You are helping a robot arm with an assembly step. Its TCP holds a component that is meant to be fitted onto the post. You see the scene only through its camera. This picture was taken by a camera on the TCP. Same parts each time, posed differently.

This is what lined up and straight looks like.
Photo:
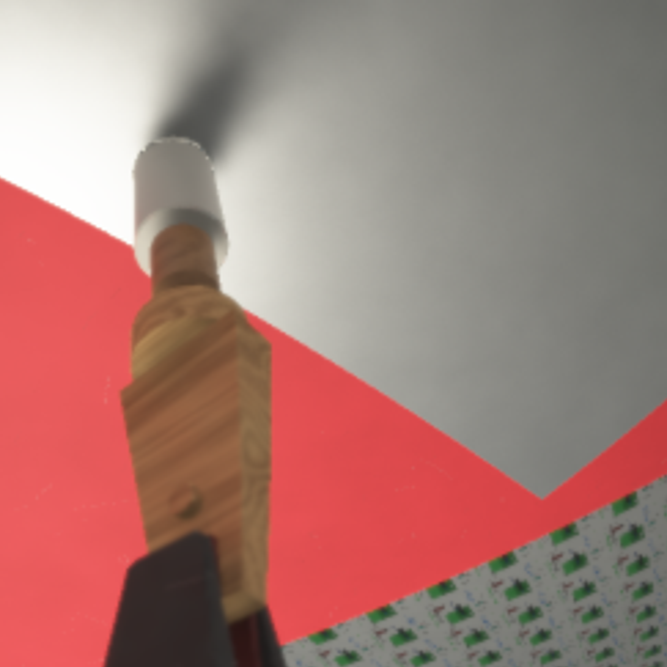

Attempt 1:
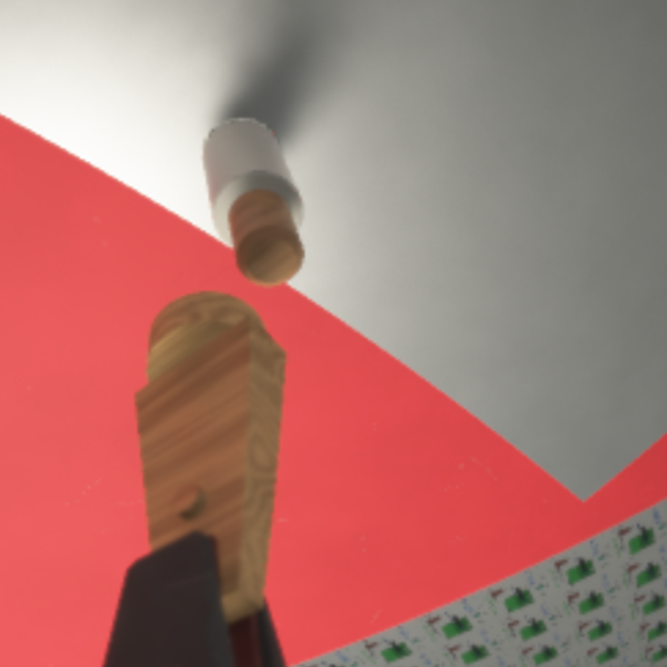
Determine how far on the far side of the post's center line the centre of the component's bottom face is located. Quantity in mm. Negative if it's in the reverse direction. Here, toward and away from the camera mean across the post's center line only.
5

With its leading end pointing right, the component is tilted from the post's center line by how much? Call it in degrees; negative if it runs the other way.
3

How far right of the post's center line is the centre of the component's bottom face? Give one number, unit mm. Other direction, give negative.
-15

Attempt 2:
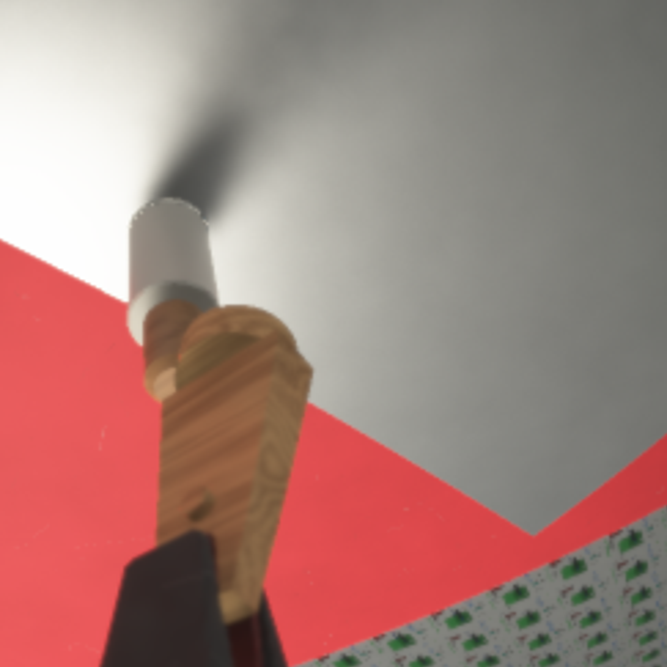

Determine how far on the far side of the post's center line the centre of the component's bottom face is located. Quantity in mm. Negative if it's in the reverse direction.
-8

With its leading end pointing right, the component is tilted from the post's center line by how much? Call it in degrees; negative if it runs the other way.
10

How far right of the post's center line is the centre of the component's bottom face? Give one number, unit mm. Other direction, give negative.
13

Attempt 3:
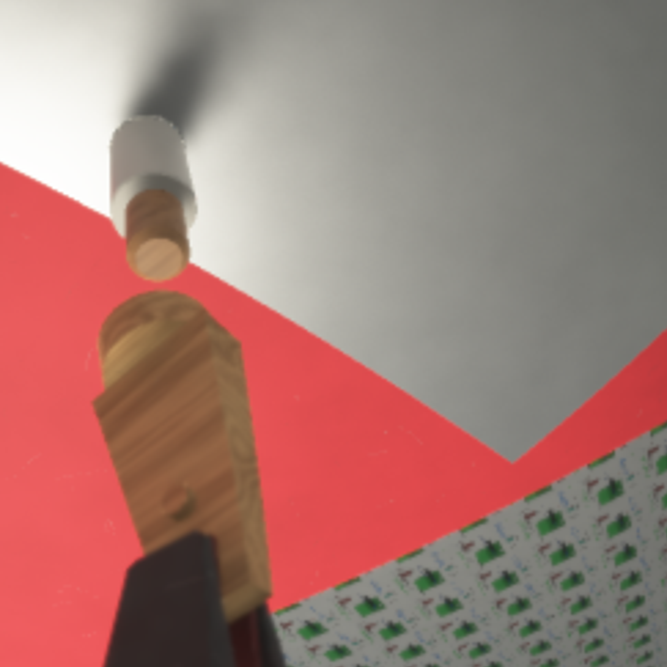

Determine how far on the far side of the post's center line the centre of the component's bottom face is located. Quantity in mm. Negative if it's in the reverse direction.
1

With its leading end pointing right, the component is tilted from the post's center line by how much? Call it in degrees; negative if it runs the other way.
-6

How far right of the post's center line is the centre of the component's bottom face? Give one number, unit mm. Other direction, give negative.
-2

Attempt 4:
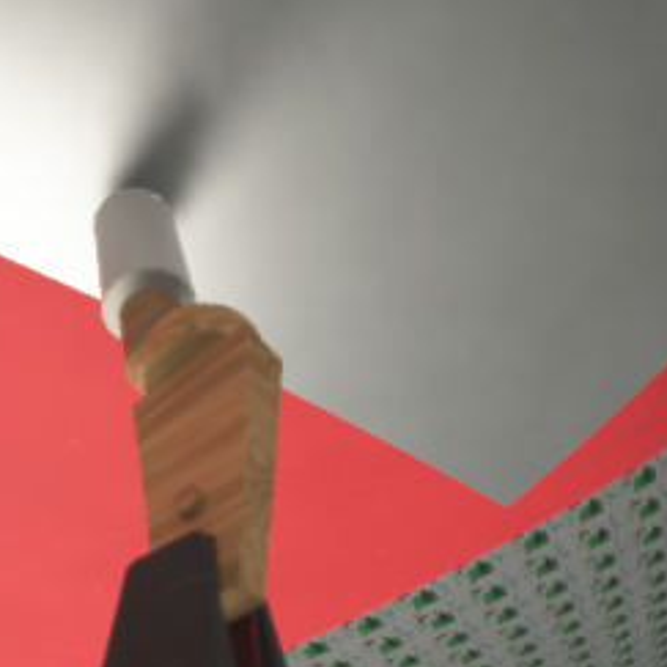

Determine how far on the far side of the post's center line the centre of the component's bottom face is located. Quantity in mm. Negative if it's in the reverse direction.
-5

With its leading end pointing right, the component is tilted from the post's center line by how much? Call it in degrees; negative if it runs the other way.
7

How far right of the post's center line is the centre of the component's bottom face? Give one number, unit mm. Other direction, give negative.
9

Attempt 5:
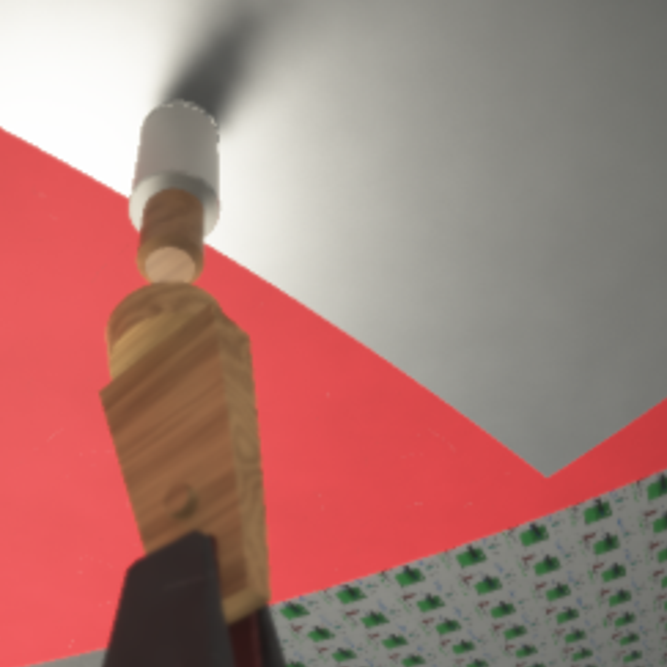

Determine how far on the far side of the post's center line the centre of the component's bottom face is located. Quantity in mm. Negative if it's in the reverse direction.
0

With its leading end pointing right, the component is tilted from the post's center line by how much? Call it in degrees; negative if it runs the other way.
-10

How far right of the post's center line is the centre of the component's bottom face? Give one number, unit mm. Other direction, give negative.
0

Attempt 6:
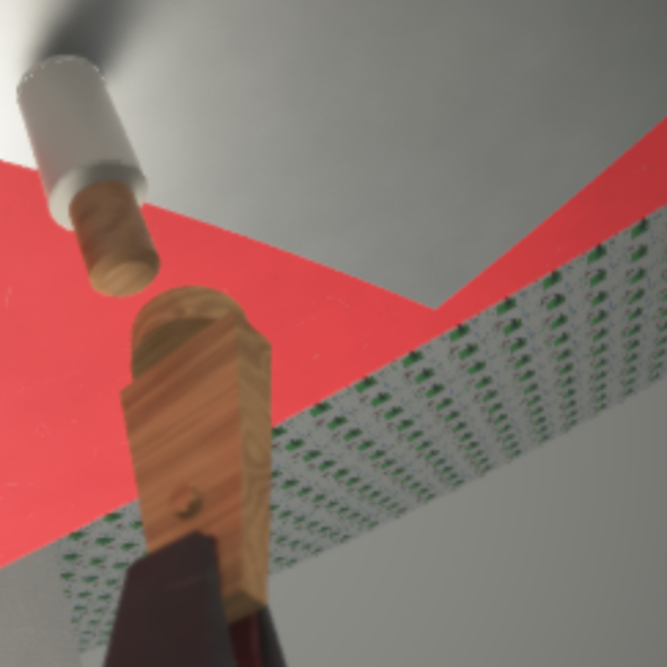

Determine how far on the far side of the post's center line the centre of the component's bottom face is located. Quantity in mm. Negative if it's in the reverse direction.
6

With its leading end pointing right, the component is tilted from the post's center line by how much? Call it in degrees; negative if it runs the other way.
10

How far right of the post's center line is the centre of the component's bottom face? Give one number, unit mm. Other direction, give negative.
8

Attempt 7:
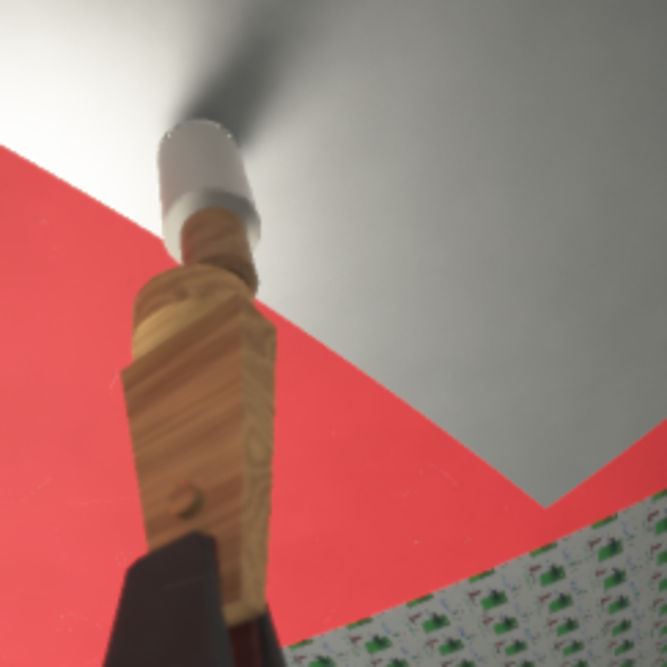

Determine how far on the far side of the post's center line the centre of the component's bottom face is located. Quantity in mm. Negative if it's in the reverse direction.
0

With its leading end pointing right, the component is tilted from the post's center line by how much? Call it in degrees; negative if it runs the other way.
1

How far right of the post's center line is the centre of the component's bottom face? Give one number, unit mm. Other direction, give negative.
-6
